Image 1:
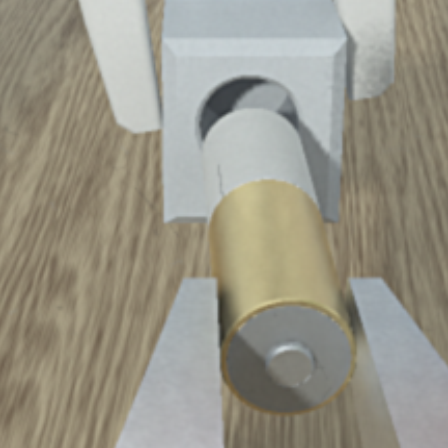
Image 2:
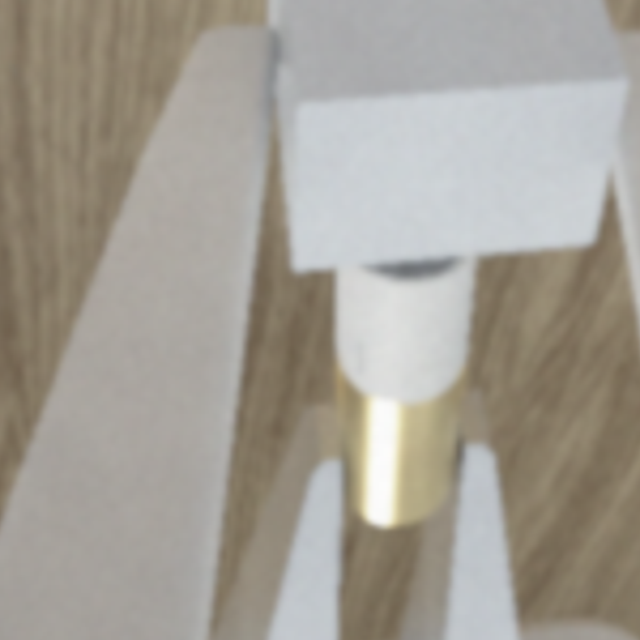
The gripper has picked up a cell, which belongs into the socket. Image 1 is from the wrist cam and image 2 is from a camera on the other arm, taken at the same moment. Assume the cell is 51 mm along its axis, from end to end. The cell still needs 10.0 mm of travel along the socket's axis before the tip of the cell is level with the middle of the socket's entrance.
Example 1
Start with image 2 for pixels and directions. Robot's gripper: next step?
It's lined up and straight, so slide it straight in.
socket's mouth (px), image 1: (249, 126)
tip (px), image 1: (251, 153)
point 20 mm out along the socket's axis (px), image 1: (255, 184)
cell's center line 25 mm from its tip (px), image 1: (267, 240)
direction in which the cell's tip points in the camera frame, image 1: [-0.03, -0.36, 0.93]
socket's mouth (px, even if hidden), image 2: (415, 156)
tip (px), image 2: (408, 220)
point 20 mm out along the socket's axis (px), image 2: (403, 279)
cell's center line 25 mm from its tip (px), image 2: (401, 355)
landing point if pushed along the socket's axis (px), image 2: (414, 156)
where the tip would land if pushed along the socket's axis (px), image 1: (248, 126)
